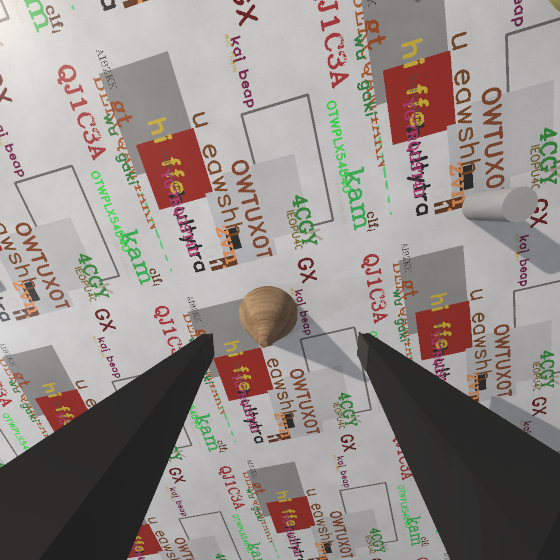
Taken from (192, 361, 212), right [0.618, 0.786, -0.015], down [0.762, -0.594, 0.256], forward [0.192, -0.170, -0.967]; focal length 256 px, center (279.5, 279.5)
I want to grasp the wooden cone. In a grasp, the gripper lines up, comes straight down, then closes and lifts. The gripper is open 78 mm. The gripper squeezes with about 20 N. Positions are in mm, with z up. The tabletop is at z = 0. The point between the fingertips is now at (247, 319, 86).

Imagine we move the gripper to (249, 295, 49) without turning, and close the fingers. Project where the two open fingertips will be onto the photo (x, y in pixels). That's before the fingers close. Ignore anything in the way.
(204, 338) and (315, 337)

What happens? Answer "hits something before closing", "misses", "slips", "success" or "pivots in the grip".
success

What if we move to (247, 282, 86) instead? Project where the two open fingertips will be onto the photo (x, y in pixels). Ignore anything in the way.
(166, 379) and (303, 379)

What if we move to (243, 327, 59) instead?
(230, 311) and (352, 310)

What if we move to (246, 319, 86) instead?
(211, 342) and (356, 341)

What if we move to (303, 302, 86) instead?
(255, 425) and (387, 425)
